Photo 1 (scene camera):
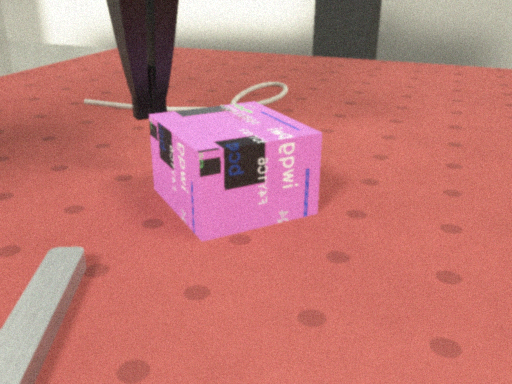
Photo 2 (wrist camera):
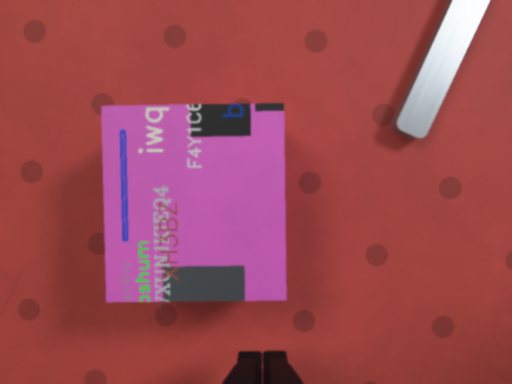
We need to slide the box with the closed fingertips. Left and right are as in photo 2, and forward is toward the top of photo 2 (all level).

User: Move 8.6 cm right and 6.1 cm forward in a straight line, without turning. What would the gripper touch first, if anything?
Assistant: Nothing
